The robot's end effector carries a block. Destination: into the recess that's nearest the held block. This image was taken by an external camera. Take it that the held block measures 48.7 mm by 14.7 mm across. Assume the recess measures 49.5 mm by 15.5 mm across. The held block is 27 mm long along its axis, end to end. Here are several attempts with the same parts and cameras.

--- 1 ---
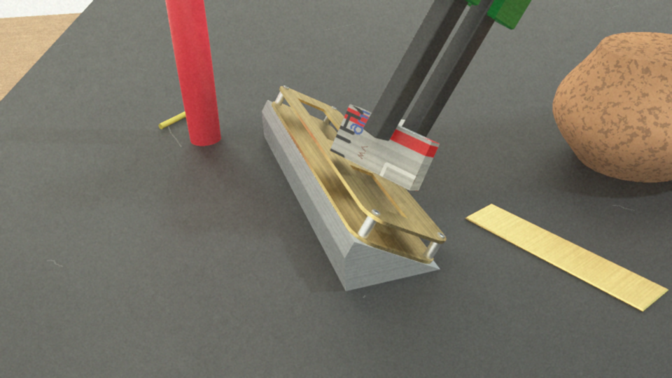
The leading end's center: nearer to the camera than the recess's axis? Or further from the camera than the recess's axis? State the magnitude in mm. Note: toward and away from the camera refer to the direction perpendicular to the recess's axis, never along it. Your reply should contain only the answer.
further, 7 mm

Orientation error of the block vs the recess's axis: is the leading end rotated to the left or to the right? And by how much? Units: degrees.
right, 5.9°

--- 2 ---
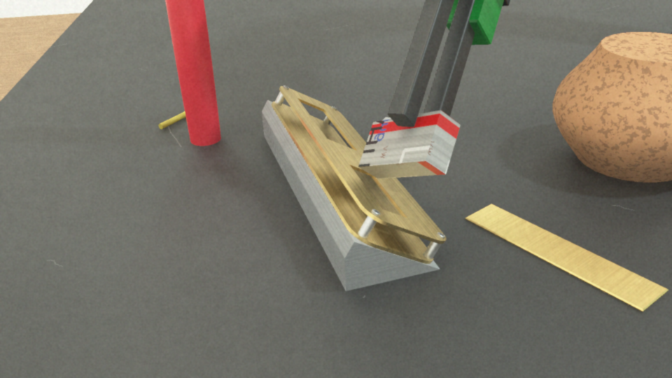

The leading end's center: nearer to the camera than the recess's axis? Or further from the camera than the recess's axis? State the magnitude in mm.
nearer, 7 mm

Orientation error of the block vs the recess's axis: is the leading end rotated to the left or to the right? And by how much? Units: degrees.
right, 11.9°

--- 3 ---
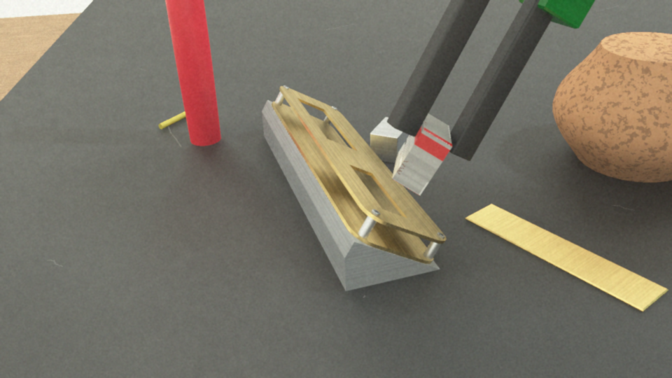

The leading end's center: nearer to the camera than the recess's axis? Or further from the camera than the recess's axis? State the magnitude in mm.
nearer, 12 mm

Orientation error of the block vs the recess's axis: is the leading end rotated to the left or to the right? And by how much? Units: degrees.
left, 2.0°

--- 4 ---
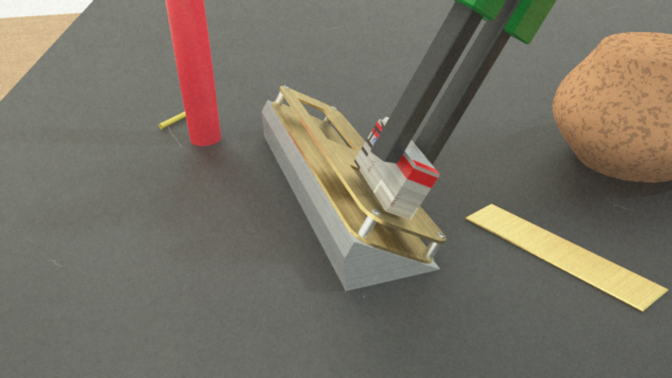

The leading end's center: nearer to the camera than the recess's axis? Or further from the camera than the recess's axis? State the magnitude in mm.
nearer, 7 mm

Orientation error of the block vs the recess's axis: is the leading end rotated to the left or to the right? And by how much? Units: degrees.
left, 1.7°

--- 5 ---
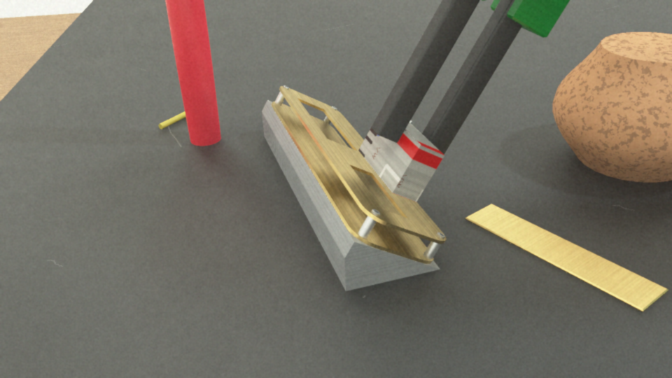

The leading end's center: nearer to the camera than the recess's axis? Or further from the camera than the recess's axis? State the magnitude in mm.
0 mm

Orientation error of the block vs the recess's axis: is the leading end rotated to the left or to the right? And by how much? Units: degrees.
0.0°

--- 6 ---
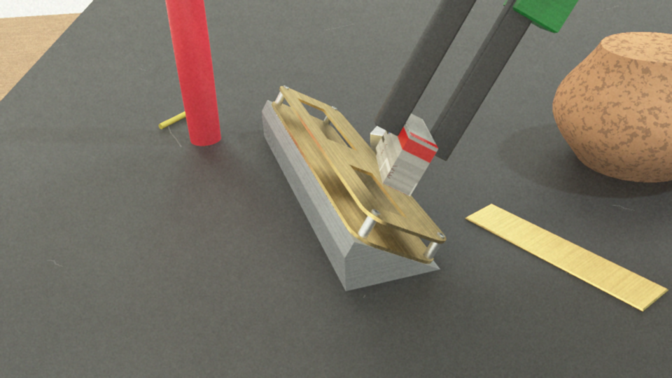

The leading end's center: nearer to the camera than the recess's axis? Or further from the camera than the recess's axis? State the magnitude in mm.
nearer, 2 mm

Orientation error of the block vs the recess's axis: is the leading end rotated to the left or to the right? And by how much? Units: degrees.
right, 0.2°

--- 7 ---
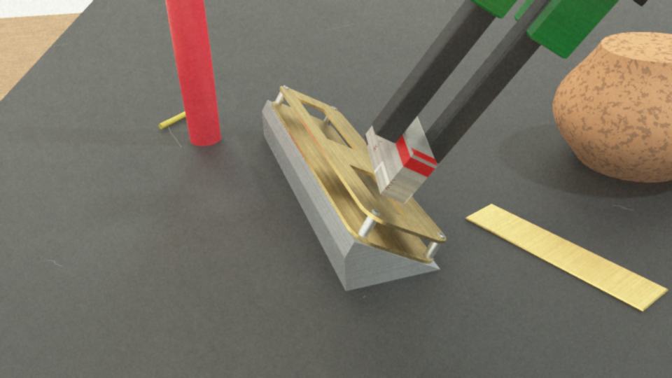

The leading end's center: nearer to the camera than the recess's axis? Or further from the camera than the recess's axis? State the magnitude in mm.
further, 2 mm

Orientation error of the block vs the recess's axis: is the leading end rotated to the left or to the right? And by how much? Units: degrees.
left, 8.0°

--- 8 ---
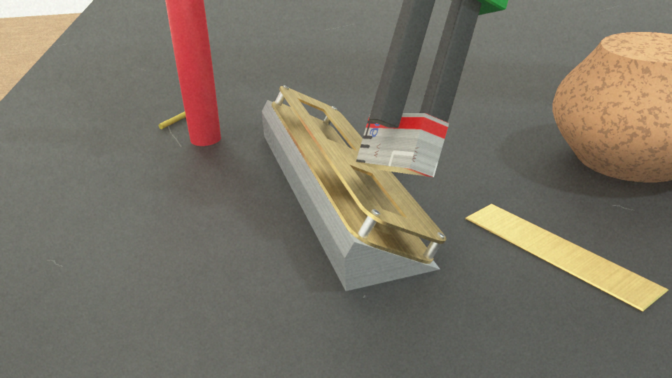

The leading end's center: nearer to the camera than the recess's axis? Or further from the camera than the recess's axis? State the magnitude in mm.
nearer, 6 mm

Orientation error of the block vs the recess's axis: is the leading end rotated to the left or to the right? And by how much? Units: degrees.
right, 14.1°
